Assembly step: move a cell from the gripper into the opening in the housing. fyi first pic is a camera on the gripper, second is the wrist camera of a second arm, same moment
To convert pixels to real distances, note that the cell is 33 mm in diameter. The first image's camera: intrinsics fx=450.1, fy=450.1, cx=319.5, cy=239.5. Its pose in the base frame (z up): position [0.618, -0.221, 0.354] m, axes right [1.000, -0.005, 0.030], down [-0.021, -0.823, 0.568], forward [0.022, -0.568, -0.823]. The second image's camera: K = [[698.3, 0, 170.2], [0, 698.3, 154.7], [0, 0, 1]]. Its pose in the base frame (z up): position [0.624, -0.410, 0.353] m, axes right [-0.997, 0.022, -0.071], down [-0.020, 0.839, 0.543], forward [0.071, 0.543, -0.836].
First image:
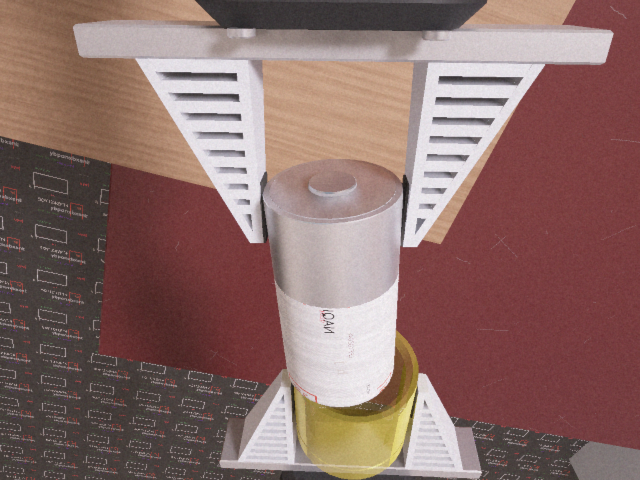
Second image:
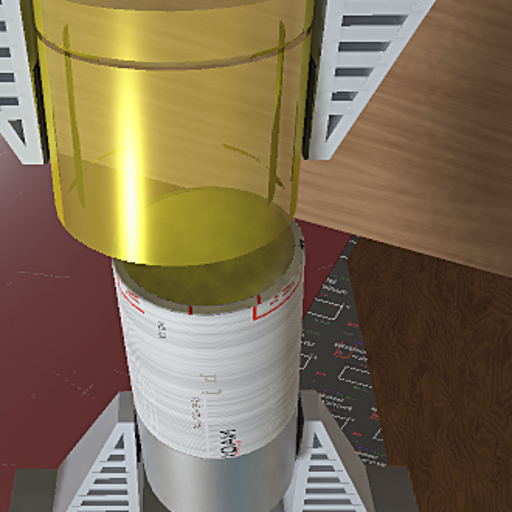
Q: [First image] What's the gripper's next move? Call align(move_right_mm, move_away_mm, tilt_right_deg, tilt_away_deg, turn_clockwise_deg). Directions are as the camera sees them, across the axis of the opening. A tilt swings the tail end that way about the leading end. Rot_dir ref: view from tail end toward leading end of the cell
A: align(4.9, 5.1, 3, -5, 0)
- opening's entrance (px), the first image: (355, 363)
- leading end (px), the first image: (339, 361)
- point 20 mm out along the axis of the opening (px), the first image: (358, 323)
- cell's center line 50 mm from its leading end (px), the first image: (334, 225)
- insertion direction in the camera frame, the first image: [0.00, 0.78, 0.63]
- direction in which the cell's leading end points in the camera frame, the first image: [0.05, 0.83, 0.56]
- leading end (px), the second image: (207, 241)
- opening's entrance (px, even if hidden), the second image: (176, 192)
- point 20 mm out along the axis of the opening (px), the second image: (177, 284)
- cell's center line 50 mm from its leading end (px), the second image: (217, 422)
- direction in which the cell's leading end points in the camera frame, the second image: [-0.07, -0.83, -0.55]
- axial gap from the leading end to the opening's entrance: 7 mm
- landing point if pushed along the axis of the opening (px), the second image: (207, 207)
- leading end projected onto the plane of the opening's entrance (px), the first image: (339, 375)
